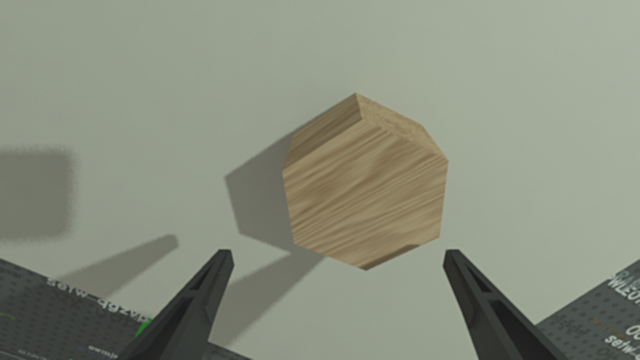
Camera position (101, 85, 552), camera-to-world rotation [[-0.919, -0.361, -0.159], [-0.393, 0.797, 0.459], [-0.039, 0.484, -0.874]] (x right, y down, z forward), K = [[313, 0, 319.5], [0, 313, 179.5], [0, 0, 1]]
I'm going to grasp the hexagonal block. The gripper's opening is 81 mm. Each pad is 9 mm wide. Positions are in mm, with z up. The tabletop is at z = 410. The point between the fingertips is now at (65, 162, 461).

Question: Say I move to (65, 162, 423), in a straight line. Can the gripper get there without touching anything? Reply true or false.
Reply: false

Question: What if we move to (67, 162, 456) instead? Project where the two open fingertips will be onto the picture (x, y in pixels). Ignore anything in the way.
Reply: (230, 247) and (434, 247)

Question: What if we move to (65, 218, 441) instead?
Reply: (215, 303) and (369, 305)

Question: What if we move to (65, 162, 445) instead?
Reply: (243, 231) and (432, 231)

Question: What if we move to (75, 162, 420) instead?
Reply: (235, 193) and (399, 191)
